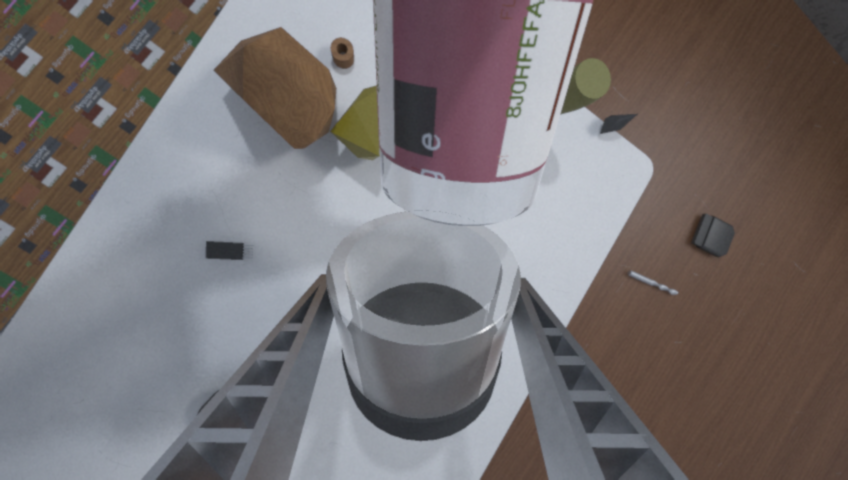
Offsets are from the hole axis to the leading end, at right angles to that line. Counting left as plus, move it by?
10.8 mm

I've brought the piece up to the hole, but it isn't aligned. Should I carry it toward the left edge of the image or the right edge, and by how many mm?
The left edge, 10.8 mm

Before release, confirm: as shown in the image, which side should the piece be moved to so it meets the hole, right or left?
Left

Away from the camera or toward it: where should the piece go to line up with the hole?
Toward it

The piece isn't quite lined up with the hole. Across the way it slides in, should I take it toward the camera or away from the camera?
toward

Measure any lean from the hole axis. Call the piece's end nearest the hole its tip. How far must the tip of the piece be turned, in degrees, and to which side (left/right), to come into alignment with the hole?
1.5 degrees, right

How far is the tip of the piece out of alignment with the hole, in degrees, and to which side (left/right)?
1.5 degrees, left
